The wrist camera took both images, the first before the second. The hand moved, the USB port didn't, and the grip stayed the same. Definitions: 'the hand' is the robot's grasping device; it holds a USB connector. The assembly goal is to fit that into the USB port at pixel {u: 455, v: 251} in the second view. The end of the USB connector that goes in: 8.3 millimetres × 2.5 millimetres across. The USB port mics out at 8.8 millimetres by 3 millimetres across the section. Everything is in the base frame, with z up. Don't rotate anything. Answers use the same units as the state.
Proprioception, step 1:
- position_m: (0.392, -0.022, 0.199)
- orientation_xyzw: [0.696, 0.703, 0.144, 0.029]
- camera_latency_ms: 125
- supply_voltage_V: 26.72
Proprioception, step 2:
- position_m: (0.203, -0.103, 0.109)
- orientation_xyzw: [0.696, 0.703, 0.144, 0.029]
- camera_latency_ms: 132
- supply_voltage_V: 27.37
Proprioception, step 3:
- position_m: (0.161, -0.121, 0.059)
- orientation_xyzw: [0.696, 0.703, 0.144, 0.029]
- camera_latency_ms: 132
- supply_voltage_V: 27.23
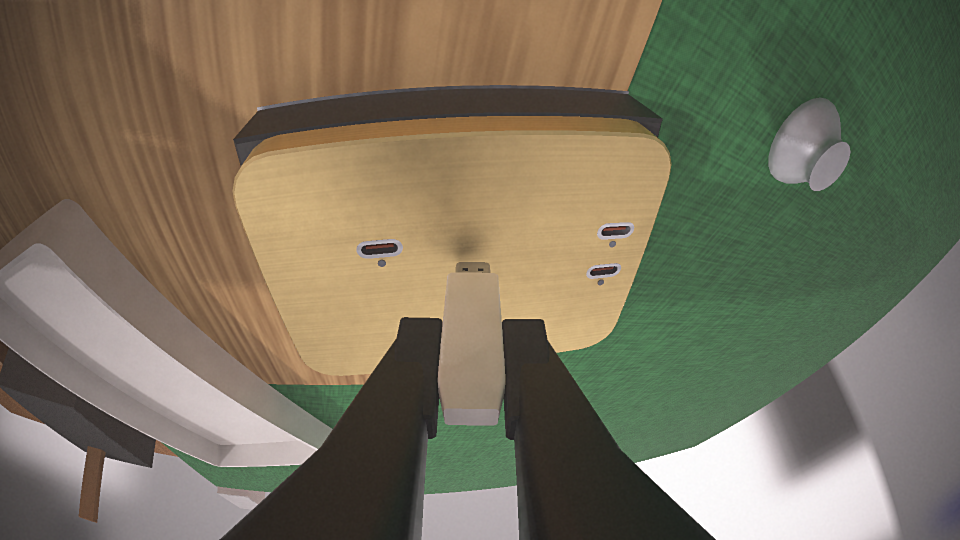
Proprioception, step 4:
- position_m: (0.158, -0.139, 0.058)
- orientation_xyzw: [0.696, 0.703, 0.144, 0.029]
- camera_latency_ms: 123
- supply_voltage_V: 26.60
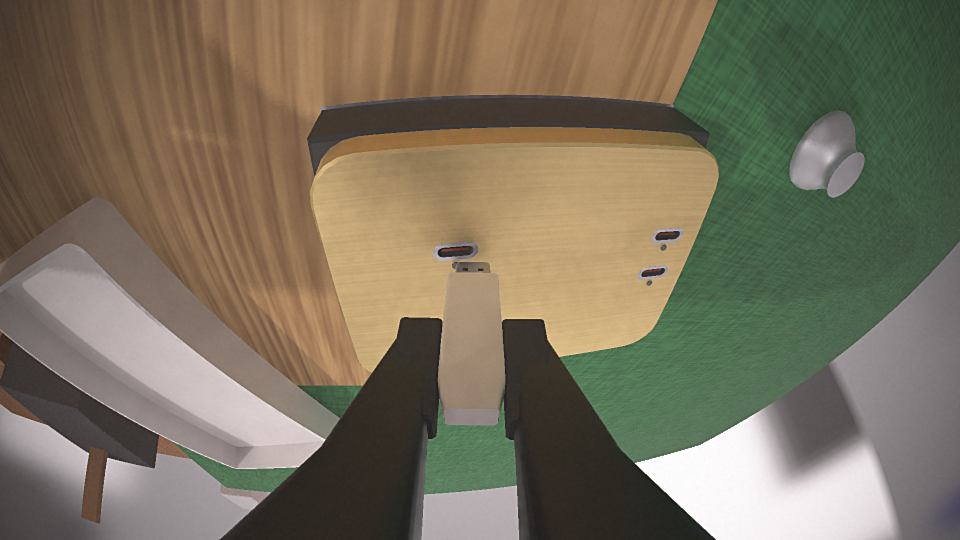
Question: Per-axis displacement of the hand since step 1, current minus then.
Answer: (-0.234, -0.117, -0.141)
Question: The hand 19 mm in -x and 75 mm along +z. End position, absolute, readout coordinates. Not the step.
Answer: (0.139, -0.139, 0.133)
